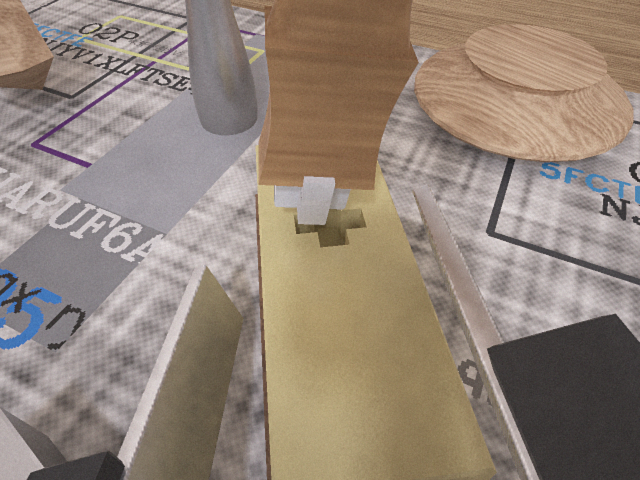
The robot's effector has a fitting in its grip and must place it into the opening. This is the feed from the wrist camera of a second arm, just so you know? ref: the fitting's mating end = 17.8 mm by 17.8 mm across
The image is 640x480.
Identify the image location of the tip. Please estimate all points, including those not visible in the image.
(308, 198)

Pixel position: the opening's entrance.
(329, 220)

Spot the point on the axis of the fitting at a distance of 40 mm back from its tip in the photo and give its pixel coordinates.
(336, 49)

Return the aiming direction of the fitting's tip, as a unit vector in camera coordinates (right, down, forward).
[-0.15, 0.61, 0.78]

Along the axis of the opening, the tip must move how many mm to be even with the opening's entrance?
7 mm

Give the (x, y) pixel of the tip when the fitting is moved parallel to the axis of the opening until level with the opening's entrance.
(309, 220)

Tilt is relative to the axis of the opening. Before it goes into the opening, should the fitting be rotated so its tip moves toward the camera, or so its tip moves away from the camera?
It should be rotated so its tip moves toward the camera.

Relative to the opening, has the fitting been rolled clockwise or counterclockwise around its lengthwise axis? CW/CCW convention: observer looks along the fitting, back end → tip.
clockwise

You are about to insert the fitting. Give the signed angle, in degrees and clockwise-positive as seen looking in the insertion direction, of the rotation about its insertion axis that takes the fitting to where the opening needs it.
-2°

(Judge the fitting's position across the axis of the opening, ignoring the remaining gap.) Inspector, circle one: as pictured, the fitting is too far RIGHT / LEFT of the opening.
Left

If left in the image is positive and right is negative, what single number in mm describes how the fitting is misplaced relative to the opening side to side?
+5 mm

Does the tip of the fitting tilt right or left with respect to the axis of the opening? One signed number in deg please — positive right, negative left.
-9

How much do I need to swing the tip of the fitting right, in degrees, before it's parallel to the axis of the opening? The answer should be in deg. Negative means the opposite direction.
+9

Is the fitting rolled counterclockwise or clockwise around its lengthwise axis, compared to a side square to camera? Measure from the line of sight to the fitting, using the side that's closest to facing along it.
counterclockwise
